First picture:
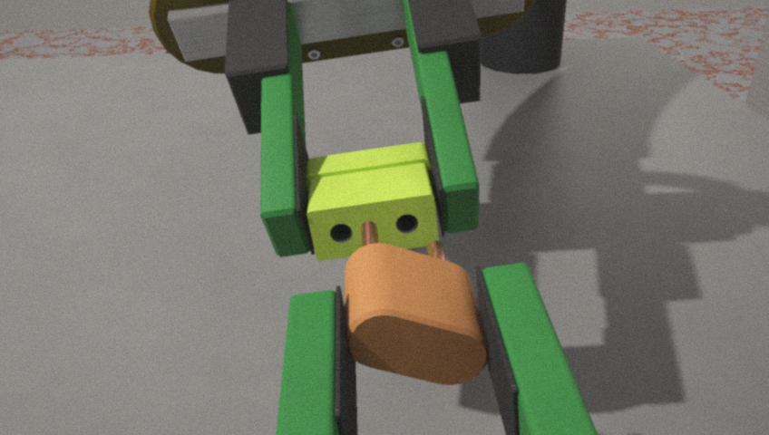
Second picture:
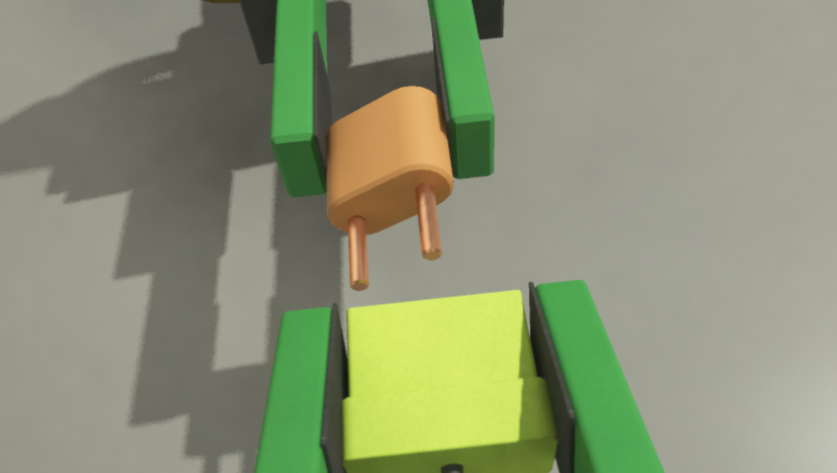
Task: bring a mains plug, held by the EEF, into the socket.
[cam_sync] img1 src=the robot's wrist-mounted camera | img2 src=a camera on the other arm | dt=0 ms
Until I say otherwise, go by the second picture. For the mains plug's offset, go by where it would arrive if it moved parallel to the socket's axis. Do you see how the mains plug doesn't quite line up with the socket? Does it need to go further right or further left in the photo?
It needs to go further right.
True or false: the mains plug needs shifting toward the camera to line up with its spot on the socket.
False
